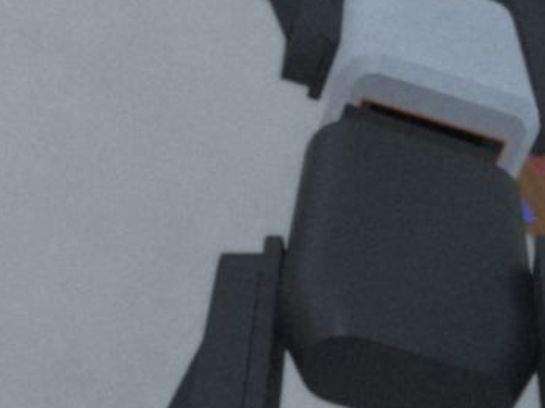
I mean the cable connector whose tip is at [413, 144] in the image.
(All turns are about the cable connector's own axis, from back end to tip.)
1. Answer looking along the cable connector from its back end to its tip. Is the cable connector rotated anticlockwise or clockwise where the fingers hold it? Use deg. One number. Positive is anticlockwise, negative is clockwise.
-21
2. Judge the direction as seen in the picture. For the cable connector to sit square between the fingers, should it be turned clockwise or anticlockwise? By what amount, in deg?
21° anticlockwise
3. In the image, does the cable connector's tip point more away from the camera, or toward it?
Away
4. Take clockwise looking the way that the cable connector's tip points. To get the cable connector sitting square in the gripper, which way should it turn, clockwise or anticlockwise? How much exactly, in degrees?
21° anticlockwise
